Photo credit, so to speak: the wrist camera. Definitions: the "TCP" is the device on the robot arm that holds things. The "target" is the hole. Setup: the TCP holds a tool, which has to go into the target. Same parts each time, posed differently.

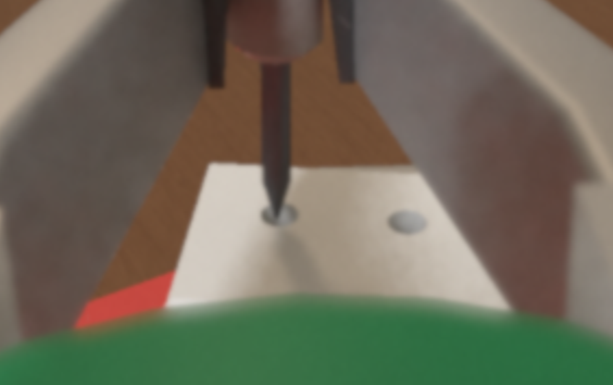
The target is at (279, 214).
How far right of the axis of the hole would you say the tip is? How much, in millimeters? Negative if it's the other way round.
0
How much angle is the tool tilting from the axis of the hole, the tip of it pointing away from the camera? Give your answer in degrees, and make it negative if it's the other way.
-2
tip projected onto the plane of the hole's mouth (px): (276, 222)

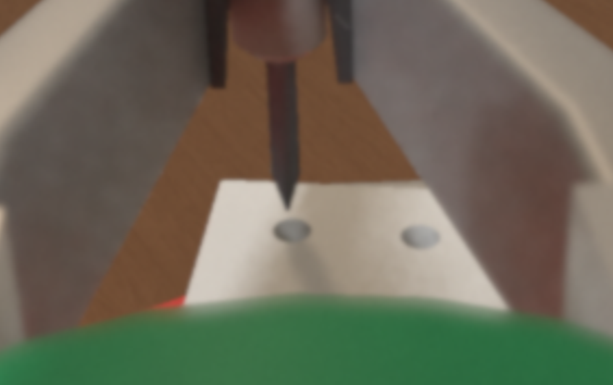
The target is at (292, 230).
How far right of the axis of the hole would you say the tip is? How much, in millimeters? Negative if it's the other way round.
-1
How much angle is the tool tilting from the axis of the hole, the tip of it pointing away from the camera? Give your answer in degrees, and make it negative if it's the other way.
2
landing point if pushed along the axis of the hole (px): (288, 224)

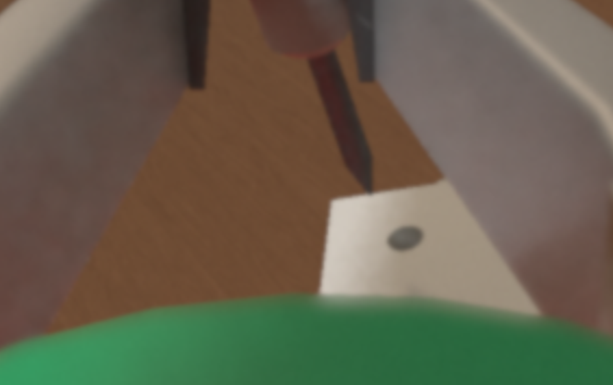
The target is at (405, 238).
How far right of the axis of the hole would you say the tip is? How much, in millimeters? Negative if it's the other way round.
-3
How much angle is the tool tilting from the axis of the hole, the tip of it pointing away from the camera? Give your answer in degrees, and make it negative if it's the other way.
1
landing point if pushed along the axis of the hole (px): (389, 253)

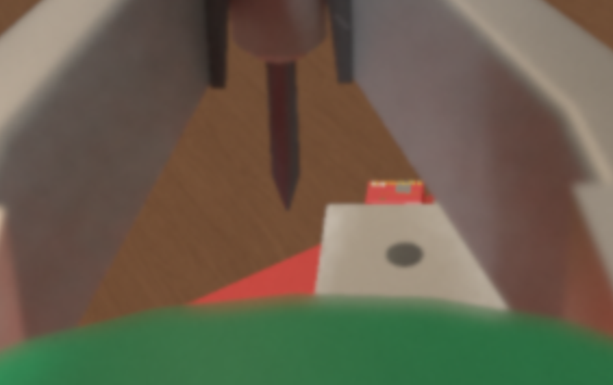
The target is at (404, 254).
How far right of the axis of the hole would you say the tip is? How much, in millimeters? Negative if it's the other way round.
-16
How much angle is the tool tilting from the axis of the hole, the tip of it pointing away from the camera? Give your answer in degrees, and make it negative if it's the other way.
0
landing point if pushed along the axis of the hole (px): (294, 265)
